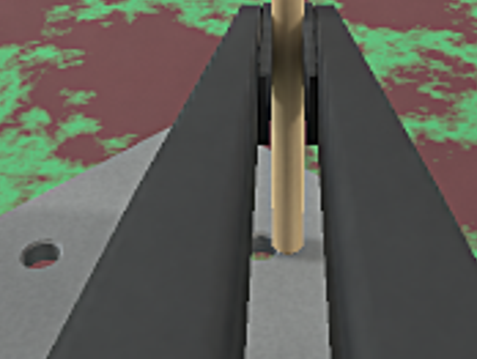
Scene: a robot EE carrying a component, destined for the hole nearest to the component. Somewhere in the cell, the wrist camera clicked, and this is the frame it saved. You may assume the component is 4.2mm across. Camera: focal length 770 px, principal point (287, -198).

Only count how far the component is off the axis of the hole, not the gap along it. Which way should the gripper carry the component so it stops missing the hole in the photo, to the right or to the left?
It should carry it to the left.
